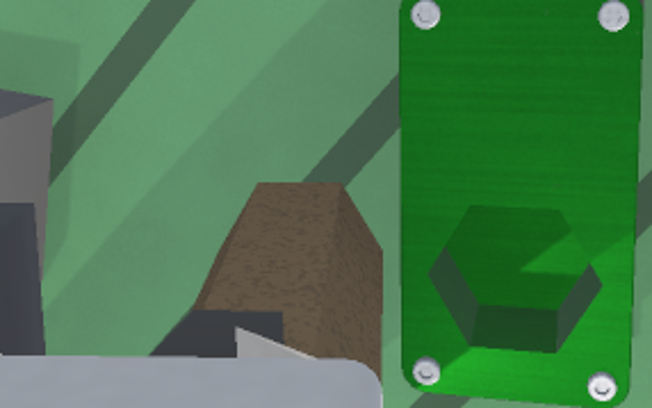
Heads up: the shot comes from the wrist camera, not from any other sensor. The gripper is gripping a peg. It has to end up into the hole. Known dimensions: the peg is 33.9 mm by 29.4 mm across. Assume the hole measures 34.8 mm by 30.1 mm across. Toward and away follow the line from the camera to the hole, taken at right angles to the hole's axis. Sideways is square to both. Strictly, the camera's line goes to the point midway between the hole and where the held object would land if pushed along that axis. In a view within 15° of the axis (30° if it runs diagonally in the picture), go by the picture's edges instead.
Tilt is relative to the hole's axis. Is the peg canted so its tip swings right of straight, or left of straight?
Left

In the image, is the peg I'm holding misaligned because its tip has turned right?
No

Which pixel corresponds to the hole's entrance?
[513, 279]

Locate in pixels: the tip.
[300, 250]

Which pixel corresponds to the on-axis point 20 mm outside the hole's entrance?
[507, 320]

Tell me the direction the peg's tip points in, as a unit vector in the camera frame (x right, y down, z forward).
[0.04, -0.20, 0.98]

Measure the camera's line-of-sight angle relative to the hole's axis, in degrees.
21.6°

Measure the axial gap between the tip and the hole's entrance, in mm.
3.2 mm

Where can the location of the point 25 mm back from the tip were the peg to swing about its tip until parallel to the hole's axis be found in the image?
[264, 297]

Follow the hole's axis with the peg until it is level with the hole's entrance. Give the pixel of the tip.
[304, 245]

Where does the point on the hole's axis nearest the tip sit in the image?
[512, 285]
